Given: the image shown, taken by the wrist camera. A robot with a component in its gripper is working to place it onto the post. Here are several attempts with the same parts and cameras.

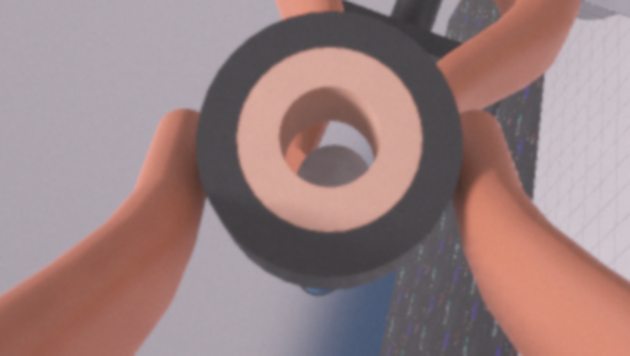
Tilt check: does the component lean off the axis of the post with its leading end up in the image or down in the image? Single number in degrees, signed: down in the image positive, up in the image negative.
2

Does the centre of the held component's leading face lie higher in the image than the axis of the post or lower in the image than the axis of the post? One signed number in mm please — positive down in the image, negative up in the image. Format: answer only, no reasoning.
-1.5

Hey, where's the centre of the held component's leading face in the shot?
(329, 165)

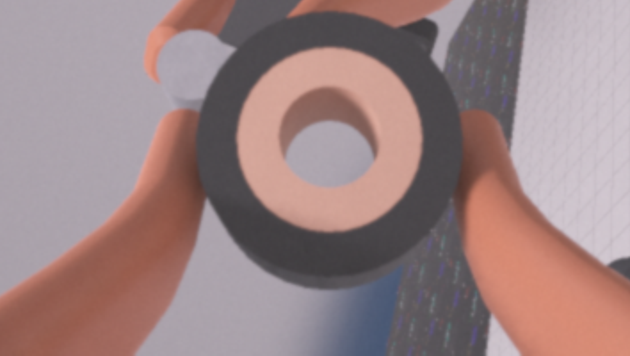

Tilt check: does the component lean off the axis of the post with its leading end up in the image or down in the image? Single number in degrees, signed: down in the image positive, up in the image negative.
0

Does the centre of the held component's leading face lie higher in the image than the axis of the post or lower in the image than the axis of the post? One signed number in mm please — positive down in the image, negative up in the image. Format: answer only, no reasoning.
14.5

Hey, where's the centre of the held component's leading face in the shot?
(329, 165)

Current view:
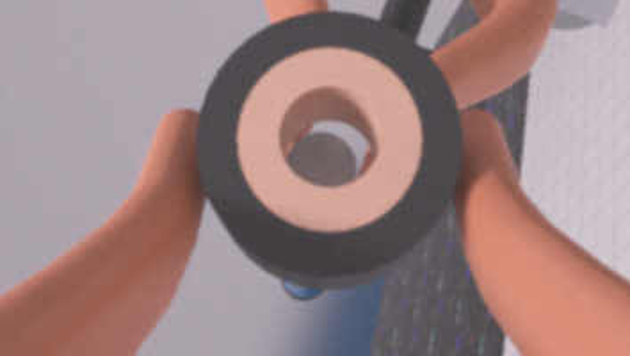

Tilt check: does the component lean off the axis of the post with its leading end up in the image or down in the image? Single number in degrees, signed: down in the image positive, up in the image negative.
0

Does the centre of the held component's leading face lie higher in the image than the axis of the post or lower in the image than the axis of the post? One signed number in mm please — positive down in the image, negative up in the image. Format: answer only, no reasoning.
1.8

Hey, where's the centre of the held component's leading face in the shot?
(329, 165)

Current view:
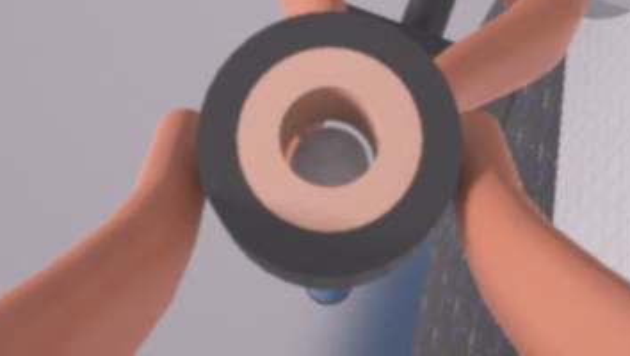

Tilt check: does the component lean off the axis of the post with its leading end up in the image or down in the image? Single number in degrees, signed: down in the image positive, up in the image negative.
0

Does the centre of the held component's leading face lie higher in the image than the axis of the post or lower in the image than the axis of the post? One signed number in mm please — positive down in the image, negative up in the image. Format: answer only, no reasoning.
0.0

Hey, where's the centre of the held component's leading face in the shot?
(329, 165)

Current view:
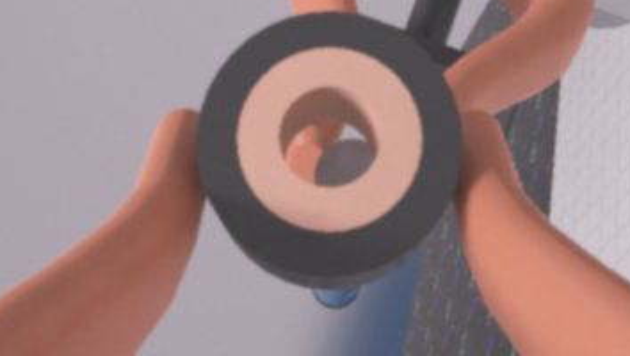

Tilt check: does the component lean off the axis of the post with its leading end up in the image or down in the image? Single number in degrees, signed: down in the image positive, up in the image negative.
0

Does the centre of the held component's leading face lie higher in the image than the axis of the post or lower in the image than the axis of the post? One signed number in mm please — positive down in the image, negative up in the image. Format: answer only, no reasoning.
-0.3

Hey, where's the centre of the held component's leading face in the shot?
(329, 165)

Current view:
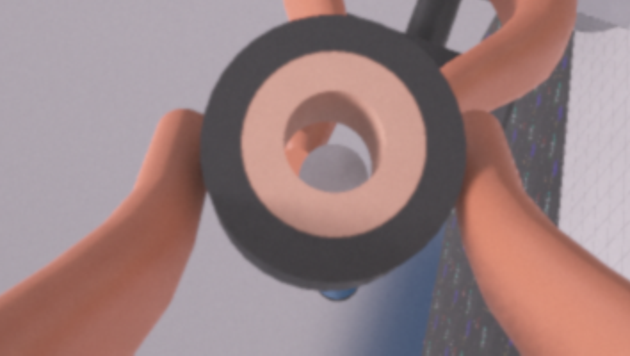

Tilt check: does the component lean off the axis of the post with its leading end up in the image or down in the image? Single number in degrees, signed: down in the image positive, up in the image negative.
-1

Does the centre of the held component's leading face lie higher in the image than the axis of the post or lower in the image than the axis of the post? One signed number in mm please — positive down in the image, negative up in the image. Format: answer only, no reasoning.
1.4

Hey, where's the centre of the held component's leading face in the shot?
(326, 166)

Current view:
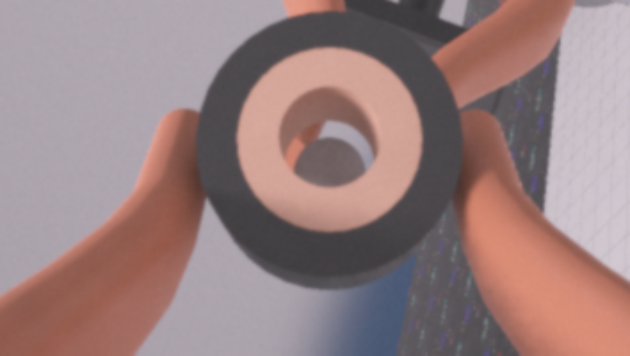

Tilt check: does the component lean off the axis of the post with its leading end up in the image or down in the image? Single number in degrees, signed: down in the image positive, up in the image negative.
3

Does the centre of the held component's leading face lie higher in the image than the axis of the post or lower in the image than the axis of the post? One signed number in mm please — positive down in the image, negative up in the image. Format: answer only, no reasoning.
0.6

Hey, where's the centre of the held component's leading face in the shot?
(329, 165)

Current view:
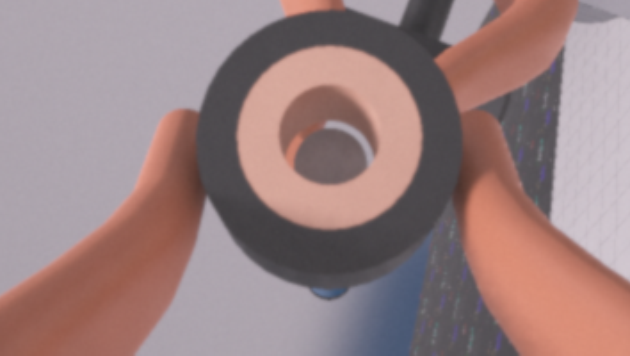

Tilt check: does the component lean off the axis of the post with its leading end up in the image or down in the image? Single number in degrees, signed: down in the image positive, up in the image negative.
1

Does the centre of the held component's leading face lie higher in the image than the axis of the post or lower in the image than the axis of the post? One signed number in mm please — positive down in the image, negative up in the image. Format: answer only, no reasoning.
1.8

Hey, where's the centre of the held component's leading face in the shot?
(329, 165)
